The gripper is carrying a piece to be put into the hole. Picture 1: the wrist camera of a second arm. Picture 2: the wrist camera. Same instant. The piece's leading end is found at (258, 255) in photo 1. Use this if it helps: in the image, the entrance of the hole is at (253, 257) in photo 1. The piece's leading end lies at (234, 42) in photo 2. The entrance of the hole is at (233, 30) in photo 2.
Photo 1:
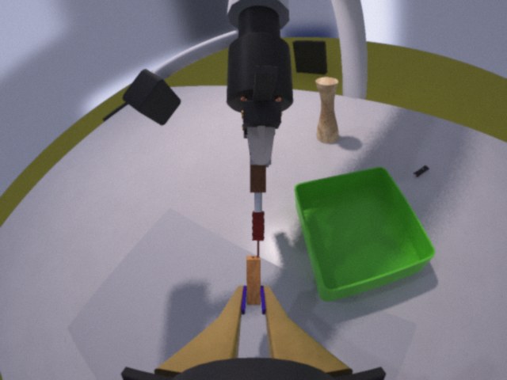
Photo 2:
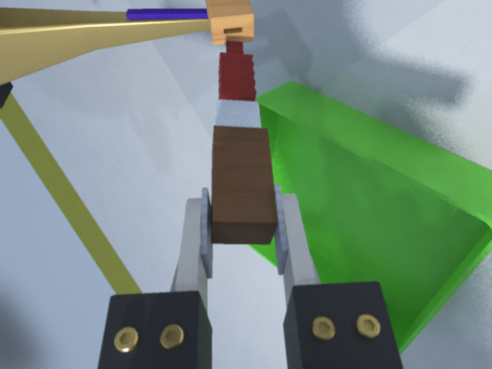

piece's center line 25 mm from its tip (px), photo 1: (258, 225)
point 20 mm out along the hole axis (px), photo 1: (253, 233)
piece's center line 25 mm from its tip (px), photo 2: (236, 83)
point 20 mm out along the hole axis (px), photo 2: (240, 62)
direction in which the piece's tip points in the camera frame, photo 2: [-0.05, -0.80, 0.59]
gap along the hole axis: 1.3 mm
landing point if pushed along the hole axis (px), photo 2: (233, 40)
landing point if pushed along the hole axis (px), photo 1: (258, 257)
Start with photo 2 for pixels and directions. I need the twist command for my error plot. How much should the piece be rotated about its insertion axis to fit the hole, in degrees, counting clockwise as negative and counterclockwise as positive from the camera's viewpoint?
8°
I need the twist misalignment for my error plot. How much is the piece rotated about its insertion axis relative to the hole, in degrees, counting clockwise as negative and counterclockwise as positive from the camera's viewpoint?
-8°
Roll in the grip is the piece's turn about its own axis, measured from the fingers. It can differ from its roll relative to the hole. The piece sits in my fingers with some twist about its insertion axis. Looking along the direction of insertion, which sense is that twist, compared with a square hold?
Clockwise
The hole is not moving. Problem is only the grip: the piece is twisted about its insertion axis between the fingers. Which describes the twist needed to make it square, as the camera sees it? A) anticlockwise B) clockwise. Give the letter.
A
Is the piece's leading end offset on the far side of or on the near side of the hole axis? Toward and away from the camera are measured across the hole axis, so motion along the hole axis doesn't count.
far side
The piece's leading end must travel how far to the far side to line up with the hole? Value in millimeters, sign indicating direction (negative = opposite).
-4.2
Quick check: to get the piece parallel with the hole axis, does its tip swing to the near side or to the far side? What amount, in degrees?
1° to the near side
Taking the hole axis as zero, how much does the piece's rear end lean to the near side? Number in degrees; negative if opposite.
+1
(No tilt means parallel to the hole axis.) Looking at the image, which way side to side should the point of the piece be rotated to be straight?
Left
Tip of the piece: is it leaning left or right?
Right.
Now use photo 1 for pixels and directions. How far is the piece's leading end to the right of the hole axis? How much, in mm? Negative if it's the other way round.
+4.2
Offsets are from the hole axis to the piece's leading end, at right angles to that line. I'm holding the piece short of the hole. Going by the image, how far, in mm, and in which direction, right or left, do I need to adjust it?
4.2 mm, left
